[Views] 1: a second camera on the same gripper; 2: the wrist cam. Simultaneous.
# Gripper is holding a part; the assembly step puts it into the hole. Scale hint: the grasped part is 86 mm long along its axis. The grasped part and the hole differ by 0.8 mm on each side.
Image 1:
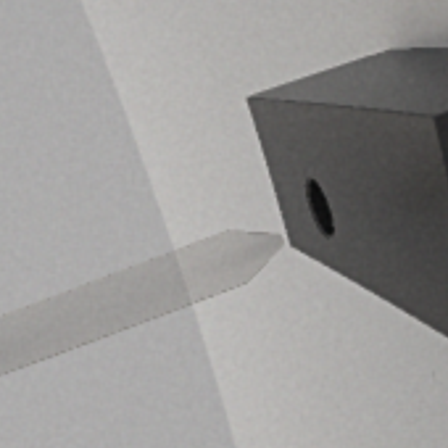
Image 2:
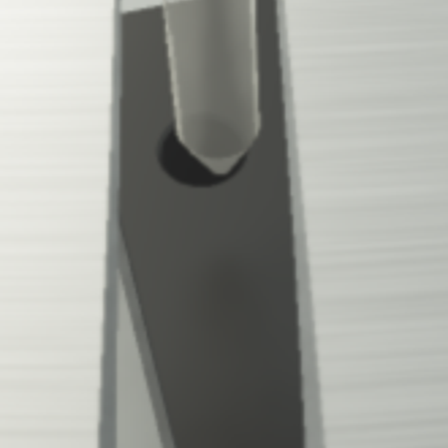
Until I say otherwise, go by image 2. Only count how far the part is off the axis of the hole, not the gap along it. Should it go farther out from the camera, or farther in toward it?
Farther out from the camera, 12 mm.

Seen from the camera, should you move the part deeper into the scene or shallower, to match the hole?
Deeper

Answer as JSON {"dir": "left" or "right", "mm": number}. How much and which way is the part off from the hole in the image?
{"dir": "right", "mm": 3}

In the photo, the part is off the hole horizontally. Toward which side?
The right side

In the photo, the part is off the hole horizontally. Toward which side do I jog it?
The left side
